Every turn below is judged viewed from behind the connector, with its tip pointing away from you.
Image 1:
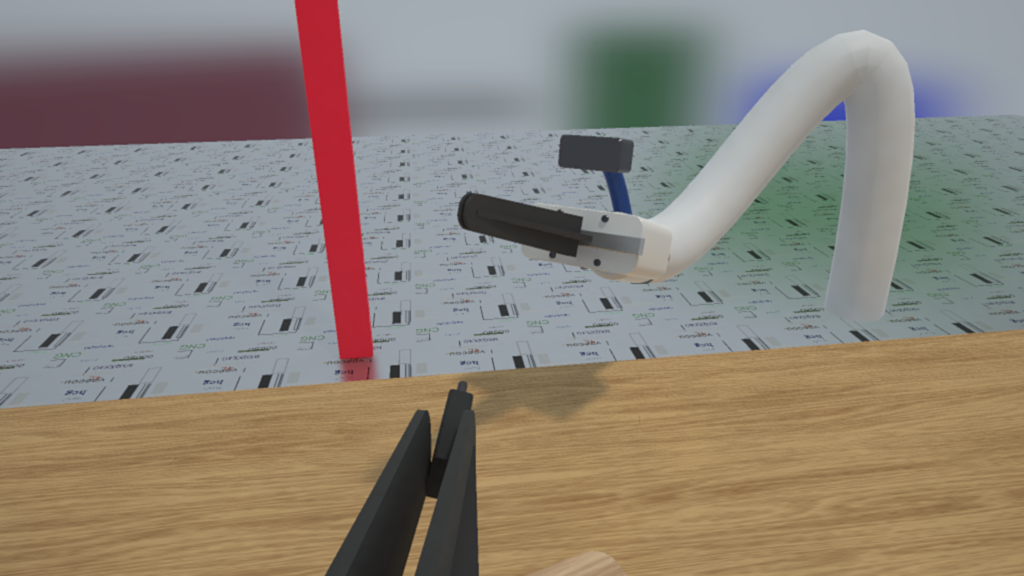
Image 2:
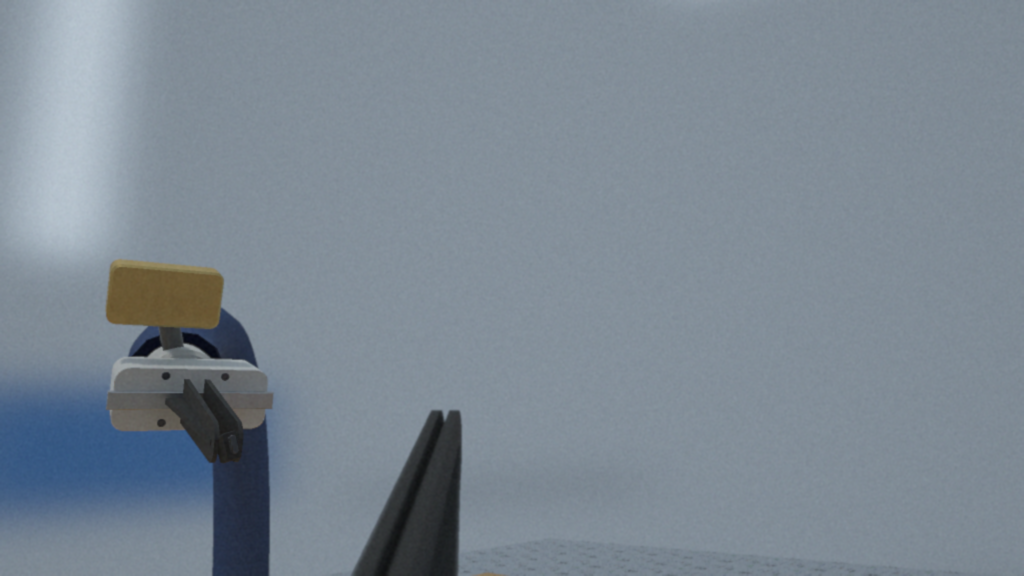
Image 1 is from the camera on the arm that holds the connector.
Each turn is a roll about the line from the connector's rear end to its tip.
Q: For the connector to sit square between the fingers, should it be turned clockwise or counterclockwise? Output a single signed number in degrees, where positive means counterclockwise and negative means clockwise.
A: 15
